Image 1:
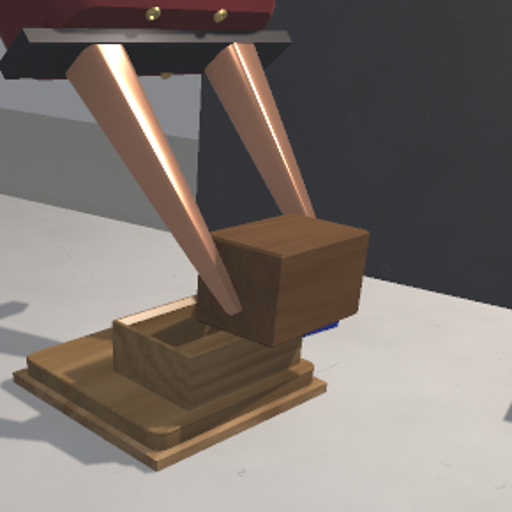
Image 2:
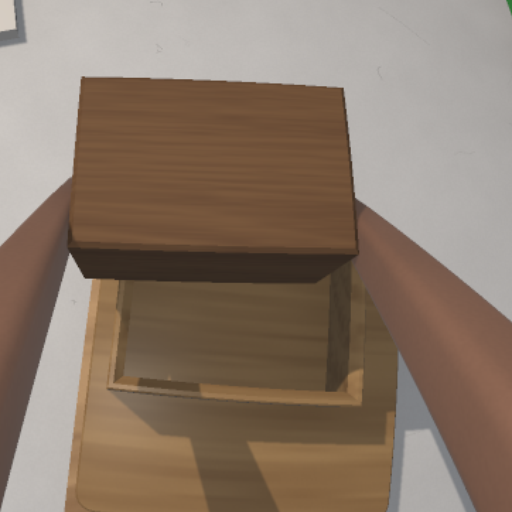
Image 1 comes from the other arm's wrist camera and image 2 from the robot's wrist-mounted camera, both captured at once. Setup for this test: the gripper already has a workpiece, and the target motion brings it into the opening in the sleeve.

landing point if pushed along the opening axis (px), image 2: x=200, y=215
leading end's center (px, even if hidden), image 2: x=201, y=210
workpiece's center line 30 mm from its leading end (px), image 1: x=287, y=234
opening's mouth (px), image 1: x=210, y=317
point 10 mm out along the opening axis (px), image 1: x=211, y=291
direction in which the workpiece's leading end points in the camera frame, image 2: [0.00, 0.32, 0.95]
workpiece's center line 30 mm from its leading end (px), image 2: x=216, y=161
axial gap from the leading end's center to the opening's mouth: 3.4 mm
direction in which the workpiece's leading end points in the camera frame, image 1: [-0.05, 0.89, 0.45]
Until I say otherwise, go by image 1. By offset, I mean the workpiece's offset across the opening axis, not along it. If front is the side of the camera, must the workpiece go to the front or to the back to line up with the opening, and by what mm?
To the back, 4.9 mm.
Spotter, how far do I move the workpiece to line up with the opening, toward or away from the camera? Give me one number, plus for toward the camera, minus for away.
-4.9 mm
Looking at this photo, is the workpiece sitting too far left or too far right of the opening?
It's sitting too far right.
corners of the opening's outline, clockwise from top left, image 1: x=125, y=320, x=226, y=288, x=292, y=314, x=191, y=351
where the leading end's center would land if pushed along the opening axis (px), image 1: x=277, y=327
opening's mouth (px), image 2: x=246, y=311
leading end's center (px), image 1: x=278, y=318
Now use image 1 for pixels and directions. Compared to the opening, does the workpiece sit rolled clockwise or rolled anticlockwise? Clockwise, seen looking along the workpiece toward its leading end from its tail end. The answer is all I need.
anticlockwise
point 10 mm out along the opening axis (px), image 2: x=256, y=304
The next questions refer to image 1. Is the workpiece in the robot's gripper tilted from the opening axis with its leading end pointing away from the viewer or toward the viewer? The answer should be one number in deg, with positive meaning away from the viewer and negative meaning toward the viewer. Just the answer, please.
-2.8
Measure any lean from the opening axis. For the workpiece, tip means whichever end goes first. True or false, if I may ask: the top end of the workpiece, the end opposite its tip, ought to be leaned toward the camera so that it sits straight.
True
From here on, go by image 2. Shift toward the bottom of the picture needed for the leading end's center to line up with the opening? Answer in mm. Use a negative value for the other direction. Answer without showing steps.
22.7
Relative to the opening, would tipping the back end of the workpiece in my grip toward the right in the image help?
Yes
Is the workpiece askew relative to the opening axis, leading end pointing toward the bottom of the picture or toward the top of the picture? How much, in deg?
up, 1.1 degrees
